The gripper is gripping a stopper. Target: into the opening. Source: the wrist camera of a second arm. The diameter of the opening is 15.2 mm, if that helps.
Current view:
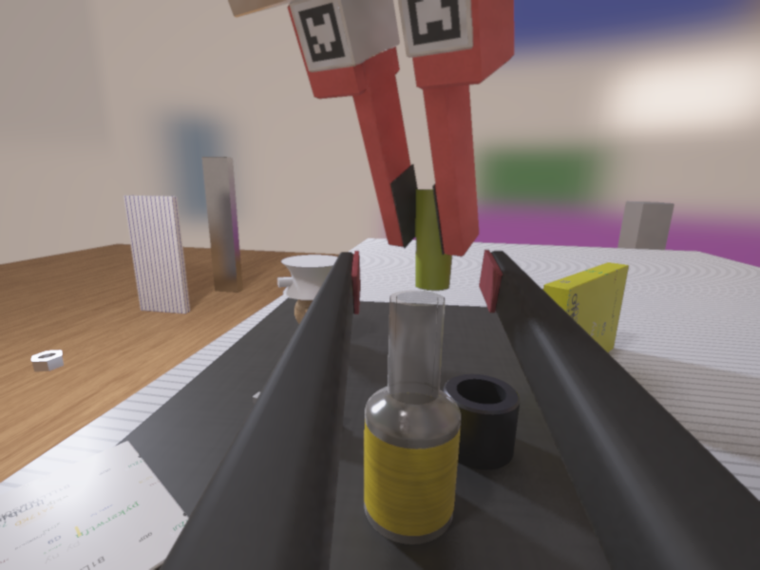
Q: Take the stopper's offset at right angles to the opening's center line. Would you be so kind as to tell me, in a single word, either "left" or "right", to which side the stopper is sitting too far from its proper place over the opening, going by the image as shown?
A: right

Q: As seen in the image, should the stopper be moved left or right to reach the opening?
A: Left

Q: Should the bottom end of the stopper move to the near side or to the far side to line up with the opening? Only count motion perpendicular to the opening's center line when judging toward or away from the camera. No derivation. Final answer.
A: near side

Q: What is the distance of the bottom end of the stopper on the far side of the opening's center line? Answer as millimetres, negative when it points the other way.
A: 11

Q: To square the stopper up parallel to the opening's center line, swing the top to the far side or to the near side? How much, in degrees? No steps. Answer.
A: 0°

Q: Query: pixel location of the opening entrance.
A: x=417, y=297

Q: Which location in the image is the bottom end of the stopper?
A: x=432, y=286

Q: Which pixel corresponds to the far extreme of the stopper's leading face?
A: x=432, y=282

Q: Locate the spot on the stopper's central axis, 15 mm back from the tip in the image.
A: x=434, y=247

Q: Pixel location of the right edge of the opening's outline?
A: x=438, y=298

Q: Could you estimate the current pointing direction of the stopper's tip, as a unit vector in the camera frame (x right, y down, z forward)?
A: [-0.02, 0.97, 0.25]

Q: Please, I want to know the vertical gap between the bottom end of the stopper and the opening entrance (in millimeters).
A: 2

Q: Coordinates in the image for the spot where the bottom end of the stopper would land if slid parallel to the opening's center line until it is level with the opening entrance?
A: x=432, y=290

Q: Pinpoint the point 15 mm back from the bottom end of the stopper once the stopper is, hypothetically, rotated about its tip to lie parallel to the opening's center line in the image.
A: x=434, y=247
